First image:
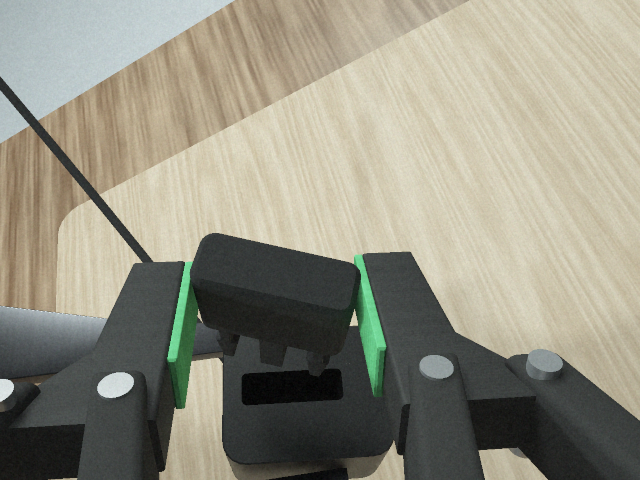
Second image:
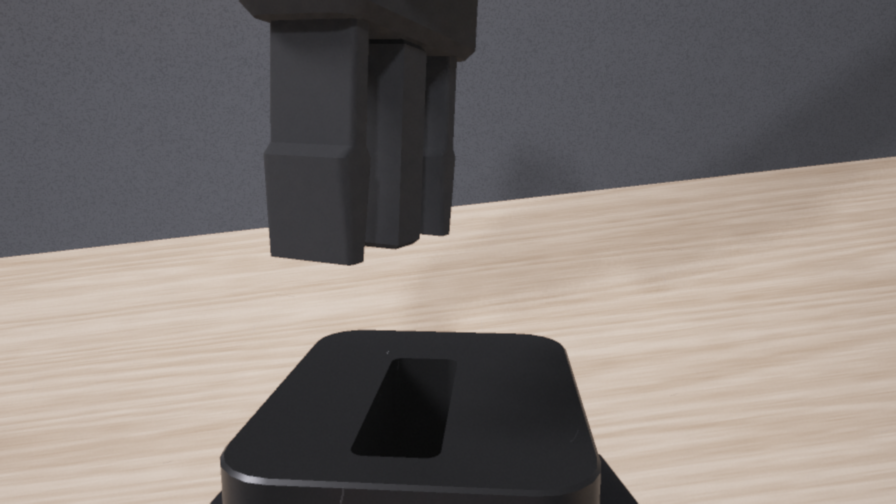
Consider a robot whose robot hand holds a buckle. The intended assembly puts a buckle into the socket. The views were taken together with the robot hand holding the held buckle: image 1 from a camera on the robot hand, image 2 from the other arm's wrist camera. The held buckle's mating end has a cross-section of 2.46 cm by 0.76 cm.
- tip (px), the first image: [275, 349]
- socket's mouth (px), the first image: [292, 386]
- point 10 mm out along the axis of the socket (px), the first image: [292, 372]
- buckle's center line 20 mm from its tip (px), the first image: [275, 315]
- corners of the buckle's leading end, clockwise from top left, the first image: [232, 323], [326, 344], [319, 376], [223, 354]
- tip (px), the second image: [372, 243]
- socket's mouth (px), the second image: [412, 399]
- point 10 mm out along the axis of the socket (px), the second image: [411, 306]
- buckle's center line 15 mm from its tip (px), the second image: [376, 81]
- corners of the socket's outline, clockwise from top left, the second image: [393, 357], [458, 359], [440, 459], [347, 455]
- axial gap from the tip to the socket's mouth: 17.2 mm
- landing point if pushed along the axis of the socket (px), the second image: [375, 412]
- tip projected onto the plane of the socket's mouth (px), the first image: [276, 374]
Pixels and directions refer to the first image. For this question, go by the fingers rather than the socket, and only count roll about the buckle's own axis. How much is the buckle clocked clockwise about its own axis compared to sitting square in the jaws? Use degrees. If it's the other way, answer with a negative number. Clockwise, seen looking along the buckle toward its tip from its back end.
16.3
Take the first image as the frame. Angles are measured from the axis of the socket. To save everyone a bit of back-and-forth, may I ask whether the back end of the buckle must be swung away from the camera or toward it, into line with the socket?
Away
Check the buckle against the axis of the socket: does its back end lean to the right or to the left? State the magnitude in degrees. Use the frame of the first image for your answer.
1.2° right
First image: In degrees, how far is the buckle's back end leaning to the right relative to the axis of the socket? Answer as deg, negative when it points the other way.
1.2
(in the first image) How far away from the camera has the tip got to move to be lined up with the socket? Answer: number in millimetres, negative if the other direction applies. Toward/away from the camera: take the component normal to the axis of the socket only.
-3.1
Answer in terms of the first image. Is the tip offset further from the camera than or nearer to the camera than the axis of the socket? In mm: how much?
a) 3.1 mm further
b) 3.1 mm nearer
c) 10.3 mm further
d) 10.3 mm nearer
a
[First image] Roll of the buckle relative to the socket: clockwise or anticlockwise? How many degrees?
16.3° clockwise
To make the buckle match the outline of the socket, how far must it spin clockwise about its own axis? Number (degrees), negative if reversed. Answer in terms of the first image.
-16.3
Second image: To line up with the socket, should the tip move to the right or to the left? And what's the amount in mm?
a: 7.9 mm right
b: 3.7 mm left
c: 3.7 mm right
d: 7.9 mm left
c
